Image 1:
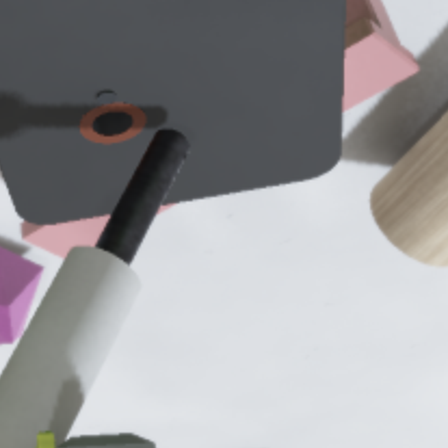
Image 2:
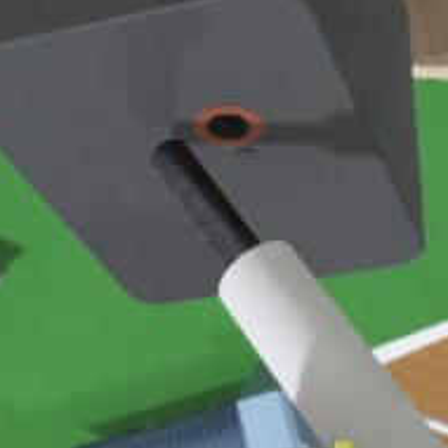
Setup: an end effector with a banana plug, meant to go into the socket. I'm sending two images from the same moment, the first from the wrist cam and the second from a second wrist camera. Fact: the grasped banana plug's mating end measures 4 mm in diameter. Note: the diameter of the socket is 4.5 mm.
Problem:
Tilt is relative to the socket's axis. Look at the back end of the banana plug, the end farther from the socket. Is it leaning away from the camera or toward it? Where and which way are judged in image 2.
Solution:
Toward it
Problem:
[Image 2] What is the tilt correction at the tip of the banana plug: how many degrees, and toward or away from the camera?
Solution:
11° toward the camera
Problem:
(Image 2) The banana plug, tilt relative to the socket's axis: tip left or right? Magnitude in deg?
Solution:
left, 31°
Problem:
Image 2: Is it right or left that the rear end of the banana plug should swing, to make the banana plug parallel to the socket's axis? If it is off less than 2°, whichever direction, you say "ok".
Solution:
left
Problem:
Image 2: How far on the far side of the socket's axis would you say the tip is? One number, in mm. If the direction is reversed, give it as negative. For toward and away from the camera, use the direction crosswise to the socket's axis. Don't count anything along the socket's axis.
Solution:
1.4
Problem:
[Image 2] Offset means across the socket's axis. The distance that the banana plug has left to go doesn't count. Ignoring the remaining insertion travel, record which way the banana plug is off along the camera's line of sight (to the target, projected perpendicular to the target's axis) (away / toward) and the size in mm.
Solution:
Away, 1.4 mm
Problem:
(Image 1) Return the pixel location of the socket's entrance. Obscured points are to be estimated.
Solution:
(112, 123)
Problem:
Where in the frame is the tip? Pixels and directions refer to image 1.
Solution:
(174, 137)
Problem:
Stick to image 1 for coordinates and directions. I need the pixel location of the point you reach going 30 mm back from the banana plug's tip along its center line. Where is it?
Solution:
(50, 371)
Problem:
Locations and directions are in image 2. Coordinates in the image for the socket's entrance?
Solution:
(228, 126)
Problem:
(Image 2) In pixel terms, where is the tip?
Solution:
(166, 150)
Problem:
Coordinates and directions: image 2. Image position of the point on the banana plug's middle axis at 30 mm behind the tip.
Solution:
(327, 369)
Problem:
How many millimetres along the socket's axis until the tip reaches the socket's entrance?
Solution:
2.5 mm
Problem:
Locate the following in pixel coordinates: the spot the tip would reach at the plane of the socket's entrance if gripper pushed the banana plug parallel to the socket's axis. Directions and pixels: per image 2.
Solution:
(167, 130)
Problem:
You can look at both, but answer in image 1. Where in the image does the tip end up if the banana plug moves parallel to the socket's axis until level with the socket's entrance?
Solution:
(170, 119)
